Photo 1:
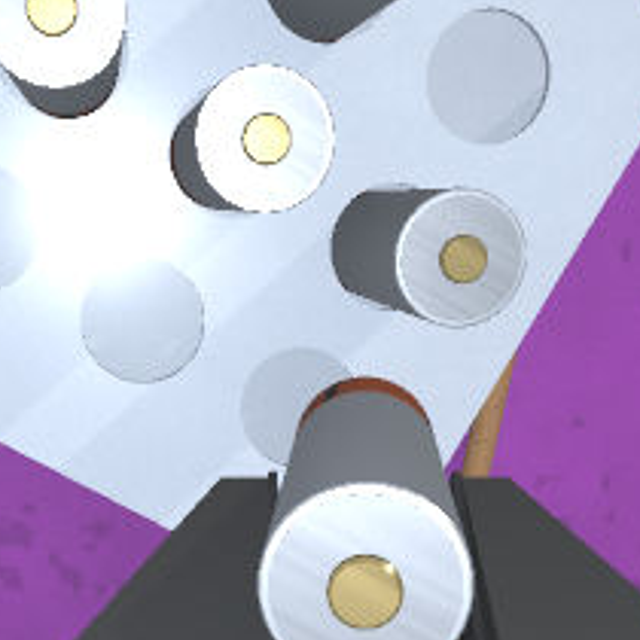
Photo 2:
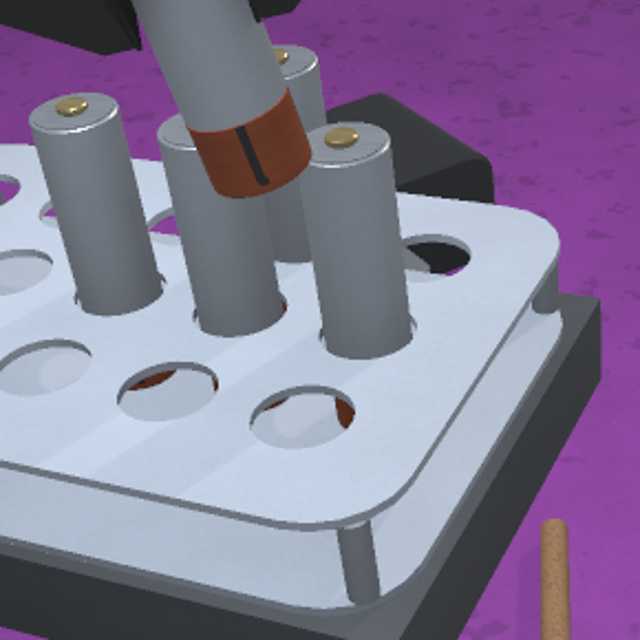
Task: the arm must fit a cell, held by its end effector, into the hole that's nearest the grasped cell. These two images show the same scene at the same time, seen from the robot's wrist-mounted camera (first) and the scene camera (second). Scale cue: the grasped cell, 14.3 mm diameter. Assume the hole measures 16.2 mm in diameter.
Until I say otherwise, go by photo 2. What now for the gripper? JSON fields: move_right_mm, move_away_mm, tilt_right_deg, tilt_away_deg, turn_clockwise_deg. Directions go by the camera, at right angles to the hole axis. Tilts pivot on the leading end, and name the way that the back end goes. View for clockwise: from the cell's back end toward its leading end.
{"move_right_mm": -0.7, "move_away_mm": -2.4, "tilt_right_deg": 11, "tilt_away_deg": 0, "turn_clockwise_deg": 0}
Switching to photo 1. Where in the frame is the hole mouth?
[300, 408]
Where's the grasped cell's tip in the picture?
[364, 445]
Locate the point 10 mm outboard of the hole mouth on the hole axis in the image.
[312, 420]
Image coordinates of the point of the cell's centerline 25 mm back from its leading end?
[364, 501]
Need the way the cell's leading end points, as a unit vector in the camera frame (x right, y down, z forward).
[0.09, -0.29, 0.95]
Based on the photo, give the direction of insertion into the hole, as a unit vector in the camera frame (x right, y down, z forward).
[-0.11, -0.29, 0.95]
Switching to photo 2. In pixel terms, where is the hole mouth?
[302, 416]
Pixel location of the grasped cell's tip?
[263, 170]
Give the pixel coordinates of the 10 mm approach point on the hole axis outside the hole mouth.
[292, 362]
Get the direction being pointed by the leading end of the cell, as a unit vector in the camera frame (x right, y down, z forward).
[0.28, 0.71, 0.65]
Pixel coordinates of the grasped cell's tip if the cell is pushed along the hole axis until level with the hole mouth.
[305, 406]
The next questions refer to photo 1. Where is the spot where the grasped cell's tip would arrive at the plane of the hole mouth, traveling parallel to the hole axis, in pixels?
[304, 390]
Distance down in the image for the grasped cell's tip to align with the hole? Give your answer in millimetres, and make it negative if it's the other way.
2.4
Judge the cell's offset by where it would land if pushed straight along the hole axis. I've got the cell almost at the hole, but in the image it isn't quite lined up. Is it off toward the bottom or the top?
top
